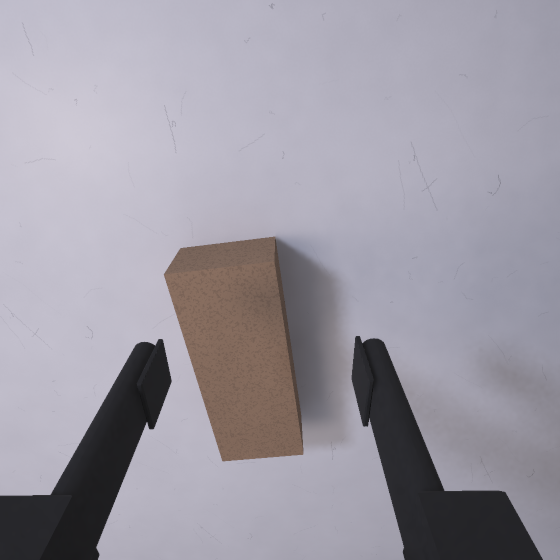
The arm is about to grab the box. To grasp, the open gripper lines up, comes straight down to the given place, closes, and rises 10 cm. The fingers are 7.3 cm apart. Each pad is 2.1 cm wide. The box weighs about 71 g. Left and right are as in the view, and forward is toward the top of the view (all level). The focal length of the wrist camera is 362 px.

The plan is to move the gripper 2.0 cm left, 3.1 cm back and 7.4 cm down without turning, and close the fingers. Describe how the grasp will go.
It's held firmly, and lifts cleanly.

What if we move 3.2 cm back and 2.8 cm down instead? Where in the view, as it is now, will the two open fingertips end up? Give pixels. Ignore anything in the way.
[192, 374] and [337, 371]

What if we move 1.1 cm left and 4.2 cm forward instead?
[118, 264] and [332, 260]

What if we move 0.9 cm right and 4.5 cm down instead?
[209, 301] and [354, 299]

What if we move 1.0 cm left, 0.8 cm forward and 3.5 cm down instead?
[165, 296] and [320, 294]
